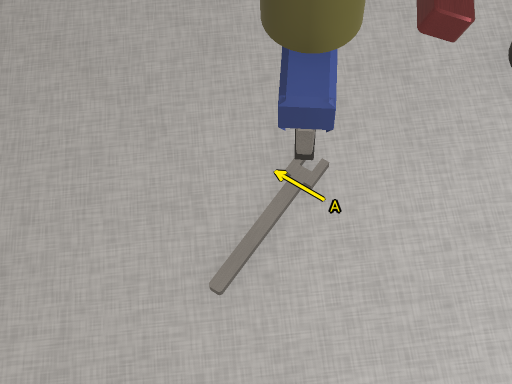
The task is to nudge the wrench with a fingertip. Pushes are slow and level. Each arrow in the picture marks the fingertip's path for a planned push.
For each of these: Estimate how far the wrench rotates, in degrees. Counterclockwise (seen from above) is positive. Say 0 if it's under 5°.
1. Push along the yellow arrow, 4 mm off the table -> 27
